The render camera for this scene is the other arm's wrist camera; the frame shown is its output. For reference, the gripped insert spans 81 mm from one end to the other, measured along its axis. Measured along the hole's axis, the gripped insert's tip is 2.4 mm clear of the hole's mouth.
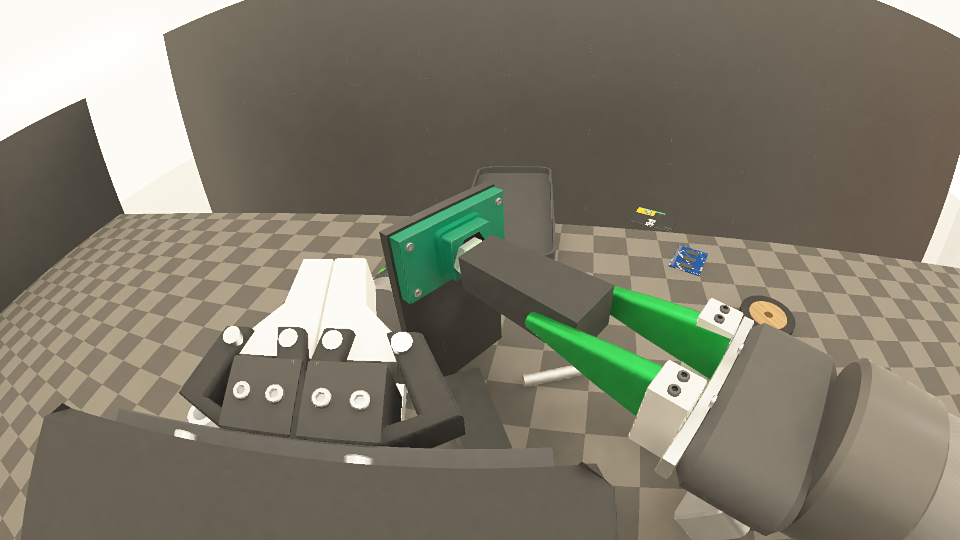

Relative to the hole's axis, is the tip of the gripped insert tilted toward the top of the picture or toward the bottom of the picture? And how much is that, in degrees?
1 degree up
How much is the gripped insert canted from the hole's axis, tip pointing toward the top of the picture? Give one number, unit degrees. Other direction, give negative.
1
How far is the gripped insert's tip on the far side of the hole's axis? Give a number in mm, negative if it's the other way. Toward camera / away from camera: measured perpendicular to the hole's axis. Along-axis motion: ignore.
-4.6
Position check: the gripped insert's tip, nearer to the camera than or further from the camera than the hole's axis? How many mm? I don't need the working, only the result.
4.6 mm nearer
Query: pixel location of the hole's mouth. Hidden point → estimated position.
(473, 251)
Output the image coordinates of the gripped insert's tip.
(468, 256)
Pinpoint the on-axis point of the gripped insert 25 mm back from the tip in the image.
(502, 274)
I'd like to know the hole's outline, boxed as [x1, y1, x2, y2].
[458, 232, 486, 269]
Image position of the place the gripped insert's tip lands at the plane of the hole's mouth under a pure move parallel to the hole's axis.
(465, 255)
